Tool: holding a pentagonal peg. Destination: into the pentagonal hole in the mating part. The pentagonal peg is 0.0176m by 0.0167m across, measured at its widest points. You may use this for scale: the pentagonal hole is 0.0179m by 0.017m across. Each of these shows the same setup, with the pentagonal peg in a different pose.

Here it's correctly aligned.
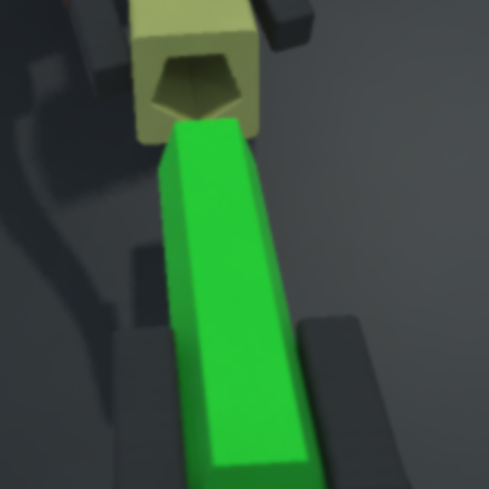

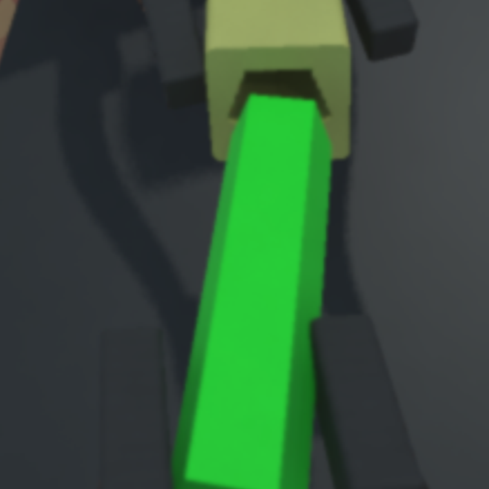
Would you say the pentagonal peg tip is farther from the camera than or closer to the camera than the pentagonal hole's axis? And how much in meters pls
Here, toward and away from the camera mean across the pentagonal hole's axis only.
Farther, 0.0022 m

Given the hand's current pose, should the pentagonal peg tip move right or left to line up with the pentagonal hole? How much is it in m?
Left, 0.0002 m

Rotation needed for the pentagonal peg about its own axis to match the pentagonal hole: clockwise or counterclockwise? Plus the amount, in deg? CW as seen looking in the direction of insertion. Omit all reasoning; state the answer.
Counterclockwise, 3°

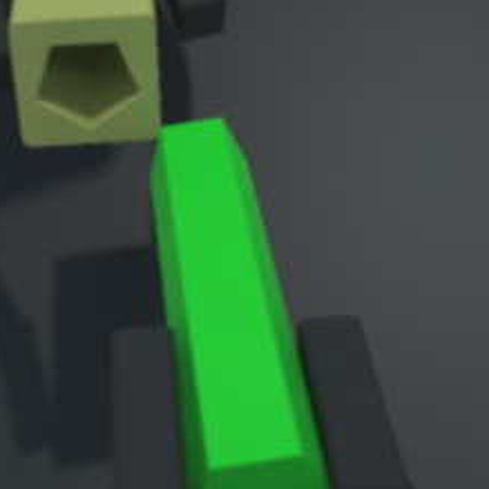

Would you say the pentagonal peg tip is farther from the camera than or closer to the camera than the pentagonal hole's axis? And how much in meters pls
Farther, 0.0169 m

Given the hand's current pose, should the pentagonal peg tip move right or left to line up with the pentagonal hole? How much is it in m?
Left, 0.0184 m

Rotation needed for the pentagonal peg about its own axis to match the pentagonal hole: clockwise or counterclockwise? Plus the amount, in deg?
Clockwise, 6°

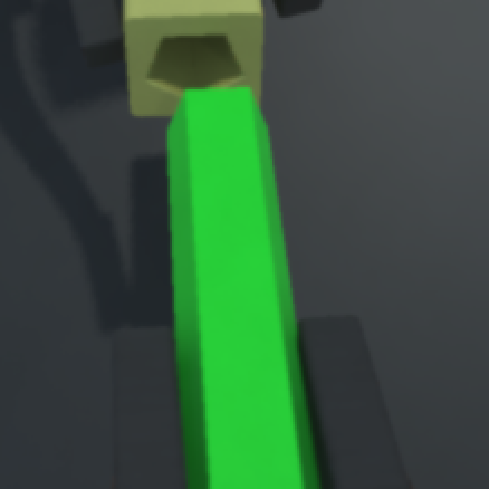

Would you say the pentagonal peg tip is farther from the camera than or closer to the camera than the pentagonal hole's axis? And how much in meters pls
Farther, 0.0009 m

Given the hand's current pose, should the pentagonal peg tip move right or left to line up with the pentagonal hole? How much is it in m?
Left, 0.0033 m

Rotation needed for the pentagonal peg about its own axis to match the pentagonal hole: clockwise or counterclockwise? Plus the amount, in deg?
0°
